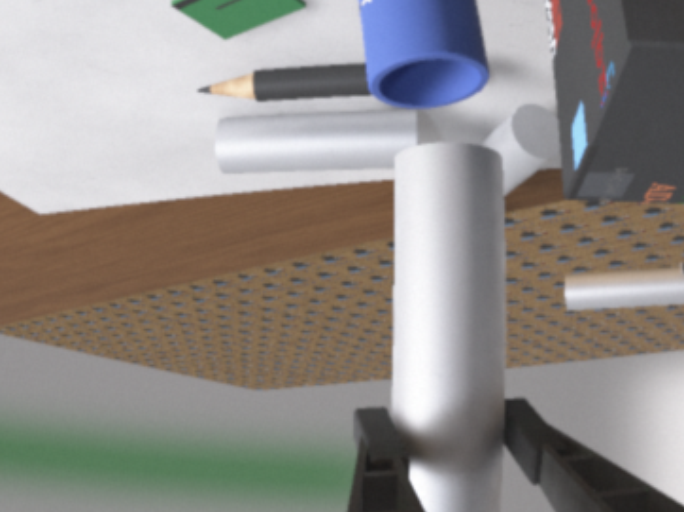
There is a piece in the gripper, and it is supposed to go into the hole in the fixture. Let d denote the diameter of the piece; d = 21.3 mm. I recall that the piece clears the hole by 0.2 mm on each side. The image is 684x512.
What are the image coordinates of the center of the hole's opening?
[429, 83]
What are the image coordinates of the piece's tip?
[448, 159]
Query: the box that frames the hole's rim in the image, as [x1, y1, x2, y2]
[378, 59, 480, 105]
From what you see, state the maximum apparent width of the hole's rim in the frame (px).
102
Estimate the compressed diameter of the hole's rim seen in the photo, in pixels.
45
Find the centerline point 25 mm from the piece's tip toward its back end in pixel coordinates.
[450, 286]
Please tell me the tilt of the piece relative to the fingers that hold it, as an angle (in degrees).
68
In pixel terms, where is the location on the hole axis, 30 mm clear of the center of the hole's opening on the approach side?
[447, 219]
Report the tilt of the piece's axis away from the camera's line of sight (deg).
73
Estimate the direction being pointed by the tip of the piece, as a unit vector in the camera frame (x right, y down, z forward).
[0.04, -0.99, 0.11]
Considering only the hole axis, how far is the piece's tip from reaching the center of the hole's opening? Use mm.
19.6 mm
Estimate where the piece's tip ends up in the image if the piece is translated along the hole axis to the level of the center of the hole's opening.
[436, 71]
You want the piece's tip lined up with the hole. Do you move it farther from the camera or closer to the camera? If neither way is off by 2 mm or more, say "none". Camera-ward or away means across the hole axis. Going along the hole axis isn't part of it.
farther
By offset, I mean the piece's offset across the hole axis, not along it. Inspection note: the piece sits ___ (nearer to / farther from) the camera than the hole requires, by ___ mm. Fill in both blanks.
Nearer to, 5.3 mm
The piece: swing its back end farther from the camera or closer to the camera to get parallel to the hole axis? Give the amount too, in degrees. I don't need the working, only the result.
4° closer
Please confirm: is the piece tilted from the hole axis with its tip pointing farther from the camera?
no
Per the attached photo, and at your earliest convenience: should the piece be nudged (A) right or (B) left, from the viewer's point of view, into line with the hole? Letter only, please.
B
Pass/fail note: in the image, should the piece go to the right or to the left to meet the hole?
To the left
